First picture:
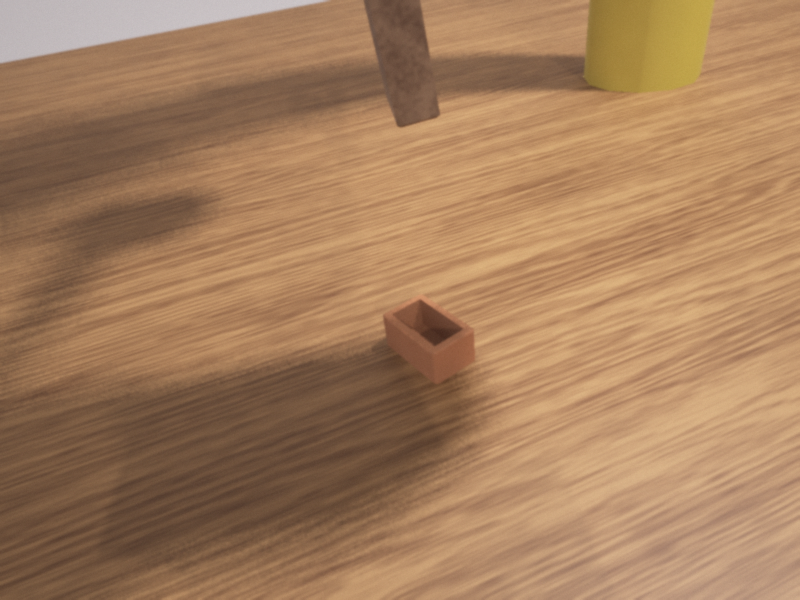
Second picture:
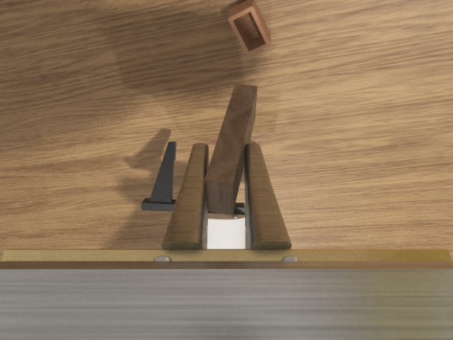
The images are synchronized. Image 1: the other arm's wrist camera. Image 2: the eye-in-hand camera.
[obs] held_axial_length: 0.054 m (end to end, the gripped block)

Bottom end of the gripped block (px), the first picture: (412, 108)
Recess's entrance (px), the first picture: (426, 321)
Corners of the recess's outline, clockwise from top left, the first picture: (391, 314), (420, 298), (464, 328), (434, 346)
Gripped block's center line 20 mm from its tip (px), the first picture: (392, 15)
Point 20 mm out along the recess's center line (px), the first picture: (420, 264)
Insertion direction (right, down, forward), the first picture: [0.11, 0.80, 0.59]
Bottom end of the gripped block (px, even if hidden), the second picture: (245, 101)
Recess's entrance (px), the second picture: (249, 32)
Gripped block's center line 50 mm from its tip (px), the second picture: (221, 191)
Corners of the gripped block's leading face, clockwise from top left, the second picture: (237, 84), (255, 86), (253, 117), (237, 114)
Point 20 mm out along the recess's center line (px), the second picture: (247, 50)
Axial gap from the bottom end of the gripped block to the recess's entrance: 63.1 mm
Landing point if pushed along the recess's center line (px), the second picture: (252, 34)
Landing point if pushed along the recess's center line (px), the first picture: (433, 323)
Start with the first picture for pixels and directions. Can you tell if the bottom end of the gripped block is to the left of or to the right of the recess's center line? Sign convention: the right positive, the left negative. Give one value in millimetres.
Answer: 2.0
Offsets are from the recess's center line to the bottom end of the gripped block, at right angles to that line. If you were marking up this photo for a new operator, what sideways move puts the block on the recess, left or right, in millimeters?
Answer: Left, 2.0 mm
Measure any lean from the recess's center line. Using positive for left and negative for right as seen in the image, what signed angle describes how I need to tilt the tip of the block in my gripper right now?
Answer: 6°
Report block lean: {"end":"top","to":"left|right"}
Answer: {"end":"top","to":"left"}
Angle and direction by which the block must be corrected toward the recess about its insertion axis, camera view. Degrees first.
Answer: 29° counterclockwise
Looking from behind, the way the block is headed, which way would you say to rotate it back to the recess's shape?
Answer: Counterclockwise.
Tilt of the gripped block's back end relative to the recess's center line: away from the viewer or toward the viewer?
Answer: Toward
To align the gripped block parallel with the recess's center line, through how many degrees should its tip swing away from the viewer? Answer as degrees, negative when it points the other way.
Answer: -5
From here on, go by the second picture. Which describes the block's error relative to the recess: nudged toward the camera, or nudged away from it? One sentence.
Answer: It's nudged away from the camera.
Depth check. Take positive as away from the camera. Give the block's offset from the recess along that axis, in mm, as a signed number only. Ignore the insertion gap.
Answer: +1.2
